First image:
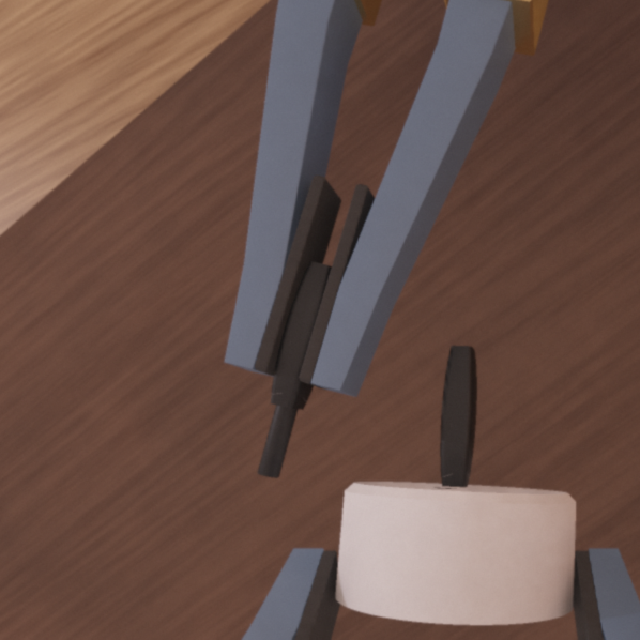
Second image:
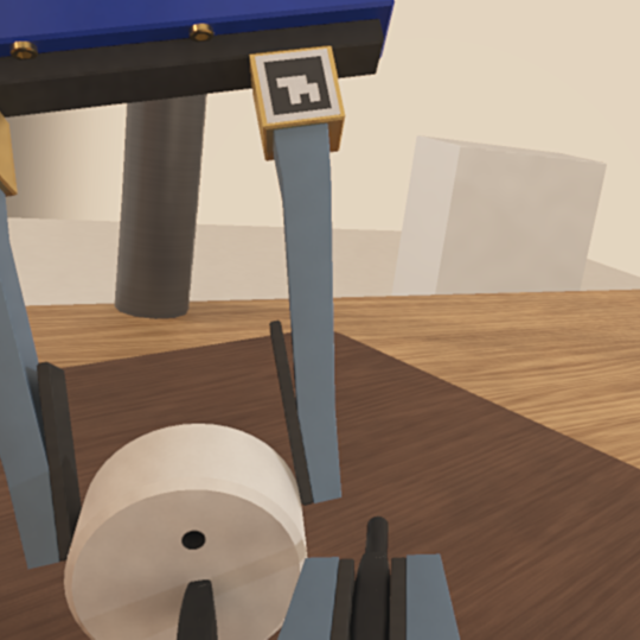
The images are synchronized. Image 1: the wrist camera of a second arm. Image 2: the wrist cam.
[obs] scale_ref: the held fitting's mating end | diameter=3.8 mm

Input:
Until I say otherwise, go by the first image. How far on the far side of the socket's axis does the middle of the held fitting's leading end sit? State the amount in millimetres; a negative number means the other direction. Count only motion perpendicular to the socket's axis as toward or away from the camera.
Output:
+9.9

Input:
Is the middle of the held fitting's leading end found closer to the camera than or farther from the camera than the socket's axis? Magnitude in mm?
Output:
Farther, 9.9 mm

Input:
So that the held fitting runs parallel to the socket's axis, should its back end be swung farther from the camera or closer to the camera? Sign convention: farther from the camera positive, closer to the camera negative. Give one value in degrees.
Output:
+5.6

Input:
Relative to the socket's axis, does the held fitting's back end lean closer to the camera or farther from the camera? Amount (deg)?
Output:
Closer, 5.6°

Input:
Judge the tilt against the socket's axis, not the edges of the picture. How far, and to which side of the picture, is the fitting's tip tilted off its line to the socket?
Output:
9.8° to the left

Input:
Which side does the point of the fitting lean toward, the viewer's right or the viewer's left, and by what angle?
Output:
The viewer's left, 9.8°

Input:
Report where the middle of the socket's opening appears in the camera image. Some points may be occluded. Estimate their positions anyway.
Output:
[445, 488]

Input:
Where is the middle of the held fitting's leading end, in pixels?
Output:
[268, 475]

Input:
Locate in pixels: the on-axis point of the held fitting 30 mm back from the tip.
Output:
[314, 307]

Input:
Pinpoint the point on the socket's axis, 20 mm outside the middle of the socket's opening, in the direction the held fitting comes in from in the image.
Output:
[453, 368]

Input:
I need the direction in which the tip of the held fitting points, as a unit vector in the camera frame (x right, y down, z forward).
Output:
[-0.23, 0.96, -0.13]

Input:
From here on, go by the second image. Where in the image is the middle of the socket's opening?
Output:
[193, 540]

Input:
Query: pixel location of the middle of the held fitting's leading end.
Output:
[377, 524]

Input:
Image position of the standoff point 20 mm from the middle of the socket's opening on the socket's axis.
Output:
[186, 628]

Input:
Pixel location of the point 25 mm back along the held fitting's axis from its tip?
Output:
[372, 627]

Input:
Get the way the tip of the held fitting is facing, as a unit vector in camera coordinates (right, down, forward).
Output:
[-0.02, -0.31, 0.95]

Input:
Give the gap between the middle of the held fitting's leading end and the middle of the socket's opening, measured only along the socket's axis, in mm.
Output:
0.5 mm

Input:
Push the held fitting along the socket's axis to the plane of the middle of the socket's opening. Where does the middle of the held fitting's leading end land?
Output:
[377, 523]

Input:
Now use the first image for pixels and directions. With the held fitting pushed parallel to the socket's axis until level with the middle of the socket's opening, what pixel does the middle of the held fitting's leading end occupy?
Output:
[267, 478]
